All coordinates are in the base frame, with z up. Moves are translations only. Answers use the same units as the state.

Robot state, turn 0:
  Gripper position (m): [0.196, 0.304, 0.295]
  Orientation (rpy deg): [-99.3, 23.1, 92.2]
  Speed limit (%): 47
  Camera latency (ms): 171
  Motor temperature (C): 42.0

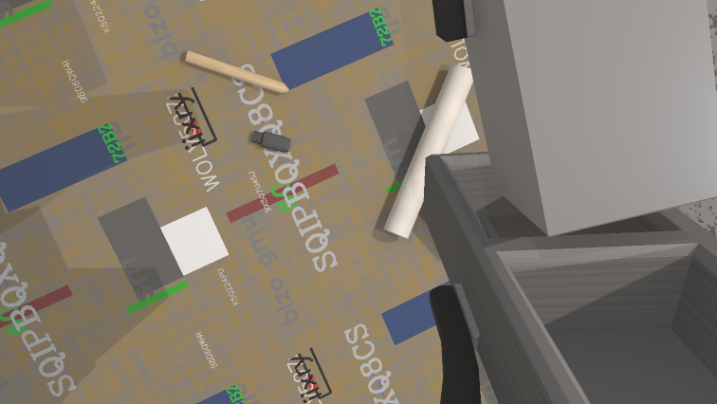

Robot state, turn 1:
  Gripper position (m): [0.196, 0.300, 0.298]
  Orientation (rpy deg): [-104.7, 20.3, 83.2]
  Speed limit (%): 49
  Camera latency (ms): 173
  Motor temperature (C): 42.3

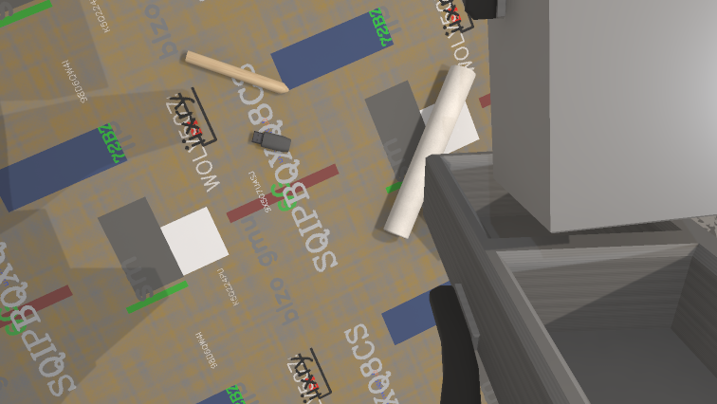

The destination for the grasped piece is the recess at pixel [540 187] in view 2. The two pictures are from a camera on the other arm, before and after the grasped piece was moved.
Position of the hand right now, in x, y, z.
[0.196, 0.300, 0.298]
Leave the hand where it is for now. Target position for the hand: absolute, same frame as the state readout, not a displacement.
[0.196, 0.300, 0.298]
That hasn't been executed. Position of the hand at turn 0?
[0.196, 0.304, 0.295]
